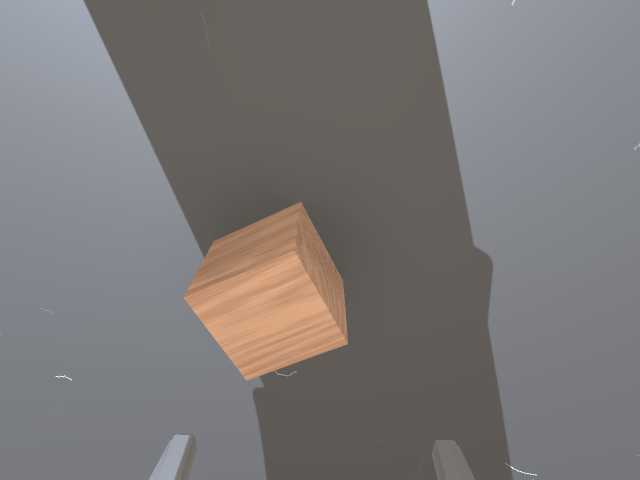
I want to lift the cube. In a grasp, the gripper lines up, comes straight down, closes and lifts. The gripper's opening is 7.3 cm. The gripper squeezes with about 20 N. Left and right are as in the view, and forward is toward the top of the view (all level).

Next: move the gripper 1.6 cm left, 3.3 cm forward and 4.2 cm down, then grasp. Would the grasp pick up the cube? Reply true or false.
true
